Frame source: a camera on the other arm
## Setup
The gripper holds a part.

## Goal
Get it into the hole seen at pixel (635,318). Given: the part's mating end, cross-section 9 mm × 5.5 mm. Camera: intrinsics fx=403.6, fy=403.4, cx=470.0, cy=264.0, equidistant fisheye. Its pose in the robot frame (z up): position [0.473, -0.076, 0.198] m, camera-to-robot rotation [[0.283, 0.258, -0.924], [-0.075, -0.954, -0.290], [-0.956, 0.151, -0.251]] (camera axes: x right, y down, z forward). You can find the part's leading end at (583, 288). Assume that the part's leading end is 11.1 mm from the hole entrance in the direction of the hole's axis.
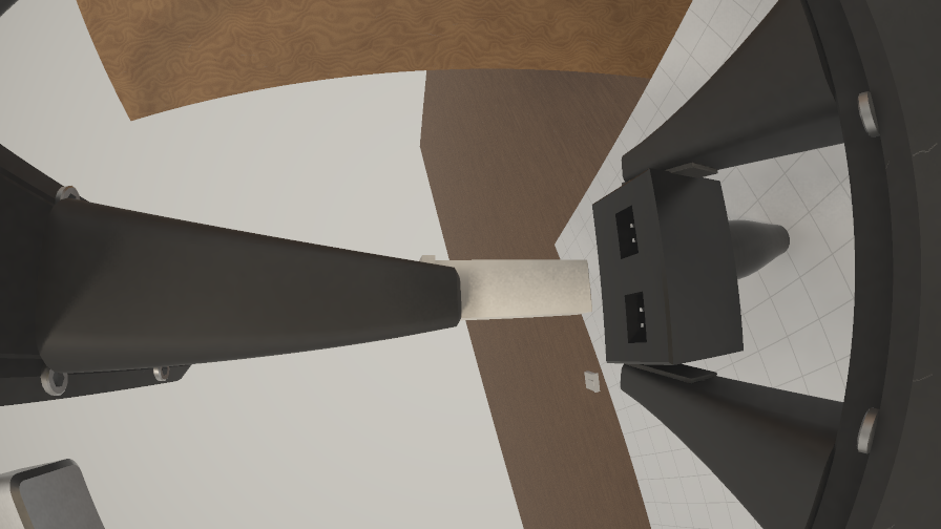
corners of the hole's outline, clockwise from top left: (624, 295), (642, 291), (646, 342), (628, 343)
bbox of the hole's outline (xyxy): [624, 291, 646, 343]
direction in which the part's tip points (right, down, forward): [0.97, 0.00, 0.24]
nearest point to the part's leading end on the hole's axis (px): (586, 321)
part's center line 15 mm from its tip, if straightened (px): (504, 289)
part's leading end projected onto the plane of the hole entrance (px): (632, 286)
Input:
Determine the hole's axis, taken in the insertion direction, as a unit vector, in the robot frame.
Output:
[0.05, -0.15, -0.99]
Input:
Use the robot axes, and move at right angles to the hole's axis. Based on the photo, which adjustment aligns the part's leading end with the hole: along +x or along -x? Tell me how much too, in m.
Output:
0.0027 m +x
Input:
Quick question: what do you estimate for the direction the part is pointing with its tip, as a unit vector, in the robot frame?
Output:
[0.05, -0.14, -0.99]
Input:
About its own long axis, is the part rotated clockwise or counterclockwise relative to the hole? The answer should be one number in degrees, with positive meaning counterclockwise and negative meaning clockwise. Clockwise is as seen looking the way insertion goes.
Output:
1
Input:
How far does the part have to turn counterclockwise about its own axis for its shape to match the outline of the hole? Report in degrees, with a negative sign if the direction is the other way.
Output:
-1
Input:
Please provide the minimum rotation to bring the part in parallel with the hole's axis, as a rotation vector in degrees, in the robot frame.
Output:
[0, 0, 0]
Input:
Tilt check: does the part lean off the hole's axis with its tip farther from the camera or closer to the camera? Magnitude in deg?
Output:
0°
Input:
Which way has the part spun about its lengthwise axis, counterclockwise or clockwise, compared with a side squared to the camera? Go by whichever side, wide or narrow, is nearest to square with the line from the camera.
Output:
counterclockwise
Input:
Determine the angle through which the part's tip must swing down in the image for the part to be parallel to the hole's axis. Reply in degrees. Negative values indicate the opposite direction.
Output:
0
